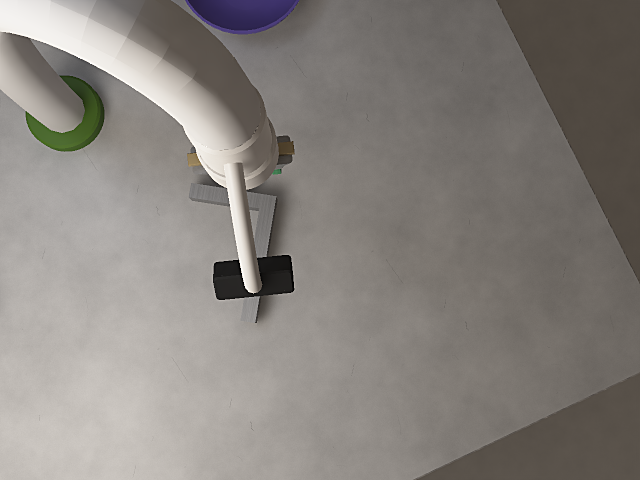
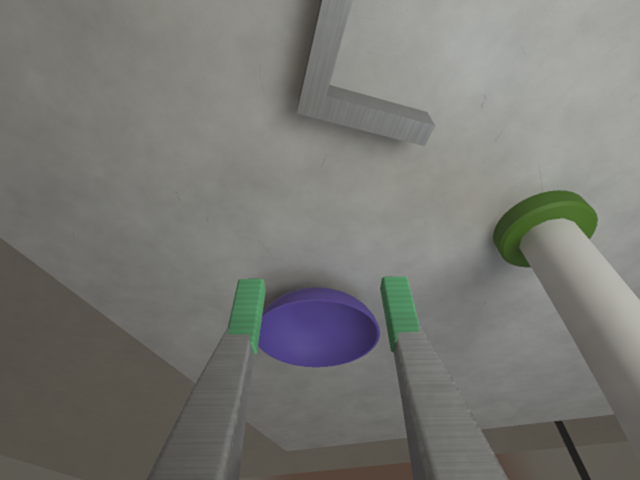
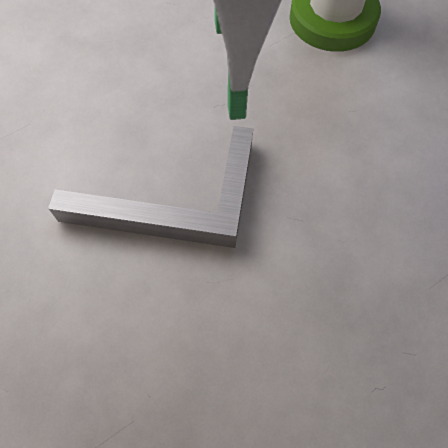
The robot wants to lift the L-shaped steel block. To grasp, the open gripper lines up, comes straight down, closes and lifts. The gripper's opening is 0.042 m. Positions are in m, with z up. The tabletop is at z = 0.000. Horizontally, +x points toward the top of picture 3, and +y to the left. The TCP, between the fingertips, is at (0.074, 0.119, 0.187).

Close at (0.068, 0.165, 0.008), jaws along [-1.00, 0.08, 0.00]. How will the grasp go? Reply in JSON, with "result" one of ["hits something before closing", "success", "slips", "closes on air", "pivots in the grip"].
{"result": "success"}

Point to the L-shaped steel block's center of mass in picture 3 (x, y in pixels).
(179, 203)
